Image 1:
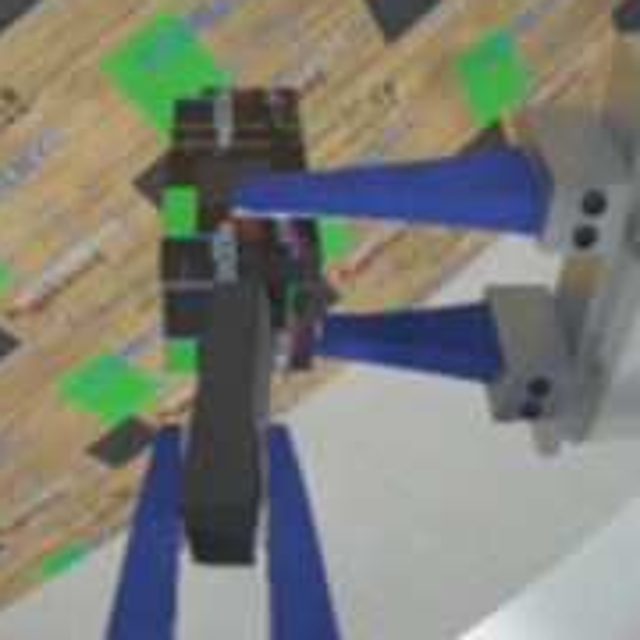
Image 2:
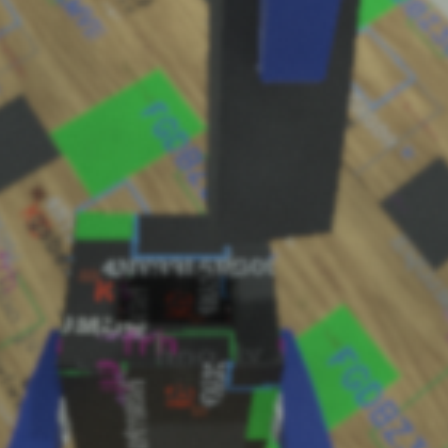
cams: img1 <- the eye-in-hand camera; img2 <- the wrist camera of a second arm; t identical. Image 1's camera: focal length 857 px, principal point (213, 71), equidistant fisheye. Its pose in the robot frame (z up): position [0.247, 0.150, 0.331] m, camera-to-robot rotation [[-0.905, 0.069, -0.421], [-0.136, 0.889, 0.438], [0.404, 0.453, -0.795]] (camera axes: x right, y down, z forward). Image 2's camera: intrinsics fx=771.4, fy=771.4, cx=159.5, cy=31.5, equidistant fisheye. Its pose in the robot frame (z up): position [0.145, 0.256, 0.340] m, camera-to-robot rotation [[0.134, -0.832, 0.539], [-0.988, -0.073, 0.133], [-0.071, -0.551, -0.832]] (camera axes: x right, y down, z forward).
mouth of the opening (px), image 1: (253, 316)
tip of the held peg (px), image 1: (244, 316)
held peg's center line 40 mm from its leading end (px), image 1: (221, 498)
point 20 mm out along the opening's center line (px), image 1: (256, 389)
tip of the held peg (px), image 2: (267, 220)
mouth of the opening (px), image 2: (175, 294)
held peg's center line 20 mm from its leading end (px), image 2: (276, 101)
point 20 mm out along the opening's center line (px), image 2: (176, 203)
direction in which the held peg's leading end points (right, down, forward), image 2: [0.02, 0.90, 0.45]
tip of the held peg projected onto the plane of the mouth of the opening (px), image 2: (259, 282)
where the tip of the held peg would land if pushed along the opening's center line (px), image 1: (242, 267)
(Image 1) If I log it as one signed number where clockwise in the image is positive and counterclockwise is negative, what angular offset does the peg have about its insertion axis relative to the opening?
-8°
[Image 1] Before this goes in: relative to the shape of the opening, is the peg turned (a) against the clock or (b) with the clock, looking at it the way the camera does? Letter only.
a
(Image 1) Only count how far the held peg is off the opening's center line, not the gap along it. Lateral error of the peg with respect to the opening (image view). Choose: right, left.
Left
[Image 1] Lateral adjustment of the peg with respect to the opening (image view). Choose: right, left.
Right
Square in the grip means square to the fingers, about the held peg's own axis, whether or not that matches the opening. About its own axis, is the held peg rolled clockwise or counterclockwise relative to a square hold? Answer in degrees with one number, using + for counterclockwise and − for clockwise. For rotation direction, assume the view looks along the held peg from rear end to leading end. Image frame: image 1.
8
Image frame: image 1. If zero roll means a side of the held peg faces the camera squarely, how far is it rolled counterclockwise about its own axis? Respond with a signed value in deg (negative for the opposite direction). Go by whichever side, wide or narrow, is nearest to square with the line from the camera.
12
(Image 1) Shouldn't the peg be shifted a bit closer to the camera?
No
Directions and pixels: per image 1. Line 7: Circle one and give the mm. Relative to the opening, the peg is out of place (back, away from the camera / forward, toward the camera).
Forward, toward the camera, 13.2 mm
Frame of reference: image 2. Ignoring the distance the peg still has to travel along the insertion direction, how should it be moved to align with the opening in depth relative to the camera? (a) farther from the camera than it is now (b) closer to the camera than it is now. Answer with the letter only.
b
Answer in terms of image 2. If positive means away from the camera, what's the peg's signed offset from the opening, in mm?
+3.6 mm
